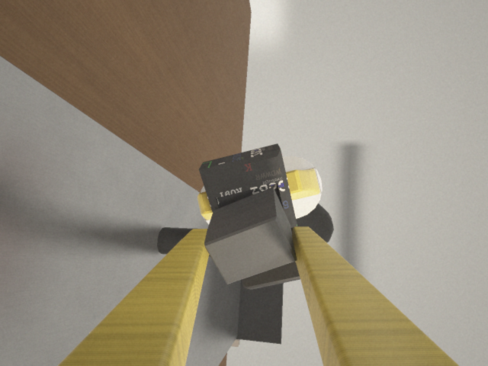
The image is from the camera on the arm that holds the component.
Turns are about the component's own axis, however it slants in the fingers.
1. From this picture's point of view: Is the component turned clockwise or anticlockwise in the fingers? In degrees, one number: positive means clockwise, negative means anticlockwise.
-23
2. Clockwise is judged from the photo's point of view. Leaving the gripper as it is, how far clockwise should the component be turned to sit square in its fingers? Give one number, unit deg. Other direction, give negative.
23
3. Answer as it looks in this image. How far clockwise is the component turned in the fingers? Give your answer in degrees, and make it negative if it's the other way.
-23
